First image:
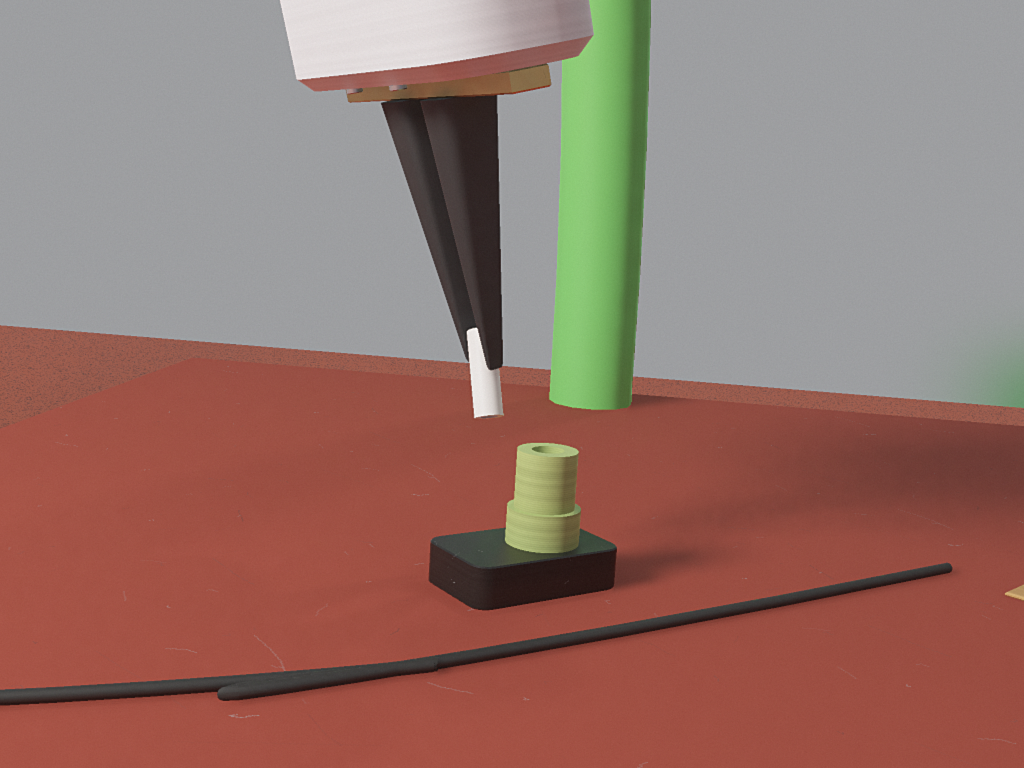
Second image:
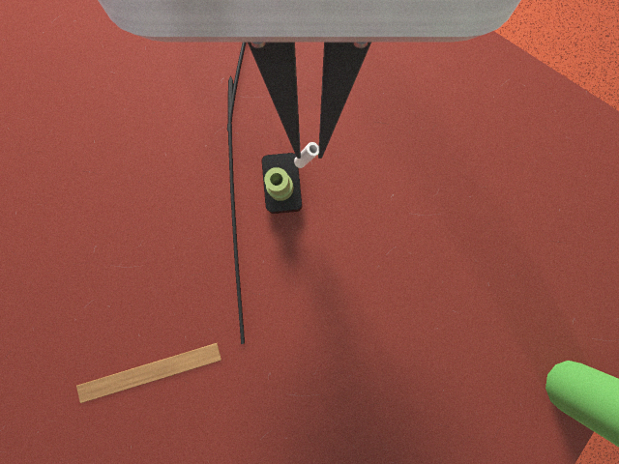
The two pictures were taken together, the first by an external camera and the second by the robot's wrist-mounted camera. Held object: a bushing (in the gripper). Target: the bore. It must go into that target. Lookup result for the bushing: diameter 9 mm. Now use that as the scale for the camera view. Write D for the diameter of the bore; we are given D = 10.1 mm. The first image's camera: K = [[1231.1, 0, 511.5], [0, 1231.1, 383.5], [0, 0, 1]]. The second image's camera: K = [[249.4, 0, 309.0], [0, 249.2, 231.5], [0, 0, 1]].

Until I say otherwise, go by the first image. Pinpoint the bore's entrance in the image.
[548, 449]

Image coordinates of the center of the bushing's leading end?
[489, 416]

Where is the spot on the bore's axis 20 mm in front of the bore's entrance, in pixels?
[552, 385]

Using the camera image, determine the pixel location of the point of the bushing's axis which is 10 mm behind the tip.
[486, 385]

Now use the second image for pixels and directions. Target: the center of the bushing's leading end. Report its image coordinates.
[299, 162]

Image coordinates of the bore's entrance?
[276, 179]

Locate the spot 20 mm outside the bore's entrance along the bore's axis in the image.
[272, 171]

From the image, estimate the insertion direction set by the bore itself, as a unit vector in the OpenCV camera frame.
[0.00, 0.07, 1.00]

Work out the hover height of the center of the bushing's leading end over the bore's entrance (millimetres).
7

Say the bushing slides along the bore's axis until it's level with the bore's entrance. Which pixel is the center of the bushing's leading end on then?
[300, 165]

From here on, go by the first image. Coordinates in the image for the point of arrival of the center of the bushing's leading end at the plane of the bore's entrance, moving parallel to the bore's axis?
[487, 438]

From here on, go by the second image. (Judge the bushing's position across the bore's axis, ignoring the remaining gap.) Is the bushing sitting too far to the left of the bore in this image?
No

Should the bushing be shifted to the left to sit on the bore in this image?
Yes

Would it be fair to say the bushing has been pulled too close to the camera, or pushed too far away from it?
pushed

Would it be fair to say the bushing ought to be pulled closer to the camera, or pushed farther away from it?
pulled

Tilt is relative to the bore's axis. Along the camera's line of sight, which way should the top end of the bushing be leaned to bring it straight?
Away from the camera

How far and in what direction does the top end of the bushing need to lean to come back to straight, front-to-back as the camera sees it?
7° away from the camera

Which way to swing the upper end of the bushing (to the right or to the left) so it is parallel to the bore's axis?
Left

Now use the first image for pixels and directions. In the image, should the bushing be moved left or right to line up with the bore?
Right
